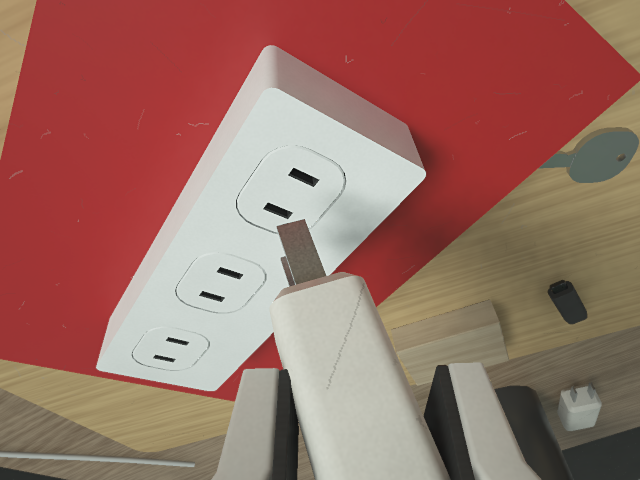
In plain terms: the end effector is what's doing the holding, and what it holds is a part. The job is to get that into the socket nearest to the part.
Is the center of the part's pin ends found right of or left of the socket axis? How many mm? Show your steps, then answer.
Tip at x=291, y=239, socket at x=290, y=194
Gap along the axis ≈ 16.5 mm
Pushed straight in, it lands at x=289, y=192
Its miss has a component of 1.4 px left
Scale that way ≈ 3.97 px/mm
Offset = 1.4 / 3.97 = 0.4 mm
Answer: 0.4 mm left
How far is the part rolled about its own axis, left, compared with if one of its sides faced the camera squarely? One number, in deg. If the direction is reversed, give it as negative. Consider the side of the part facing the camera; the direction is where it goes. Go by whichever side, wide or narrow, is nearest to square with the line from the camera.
-8
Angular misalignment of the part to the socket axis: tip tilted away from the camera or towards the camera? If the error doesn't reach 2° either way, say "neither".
Towards
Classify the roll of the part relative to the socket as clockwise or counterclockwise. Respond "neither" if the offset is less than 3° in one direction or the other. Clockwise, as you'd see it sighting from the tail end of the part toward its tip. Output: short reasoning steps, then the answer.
Across its tip, its midline runs from x=278, y=243 to x=304, y=236
Matched to the socket, that would run from x=280, y=238 to x=302, y=241
So it's rolled about 35° counterclockwise
Answer: Counterclockwise
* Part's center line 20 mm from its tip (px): x=318, y=317
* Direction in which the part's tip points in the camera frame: [-0.32, -0.79, 0.53]
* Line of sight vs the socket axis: 41°
